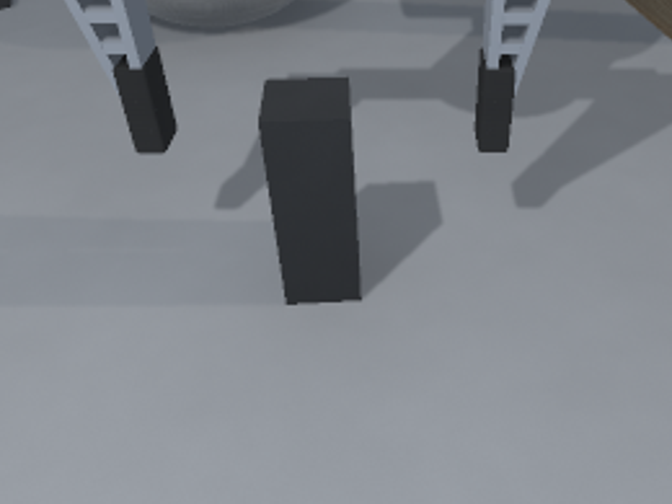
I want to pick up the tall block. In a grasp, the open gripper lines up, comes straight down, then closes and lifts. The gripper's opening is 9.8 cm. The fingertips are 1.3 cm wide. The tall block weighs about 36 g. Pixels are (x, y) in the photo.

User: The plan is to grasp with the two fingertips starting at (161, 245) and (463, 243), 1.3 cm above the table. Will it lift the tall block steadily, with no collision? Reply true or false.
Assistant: true
